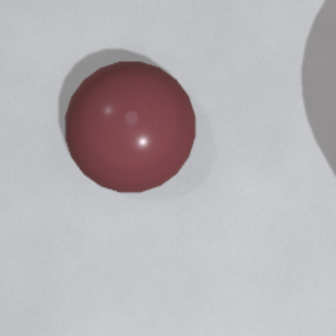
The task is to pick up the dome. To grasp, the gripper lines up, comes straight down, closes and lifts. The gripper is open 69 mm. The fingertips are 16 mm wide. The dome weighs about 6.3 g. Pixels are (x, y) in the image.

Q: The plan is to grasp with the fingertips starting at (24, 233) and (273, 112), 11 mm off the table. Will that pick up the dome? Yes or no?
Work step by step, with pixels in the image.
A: Way in: clear.
The fingers overlap it by 6 mm from their tips.
They meet a corner or a slope.
That's too steep for friction to hold.
Answer: No
